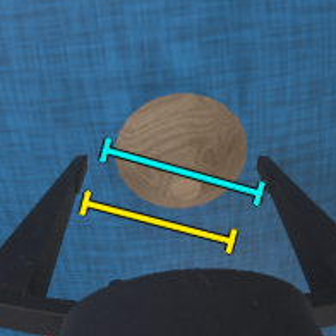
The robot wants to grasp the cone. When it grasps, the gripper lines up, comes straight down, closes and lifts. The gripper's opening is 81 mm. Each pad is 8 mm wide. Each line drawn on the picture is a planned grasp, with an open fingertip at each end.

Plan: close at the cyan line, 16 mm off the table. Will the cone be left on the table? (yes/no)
yes
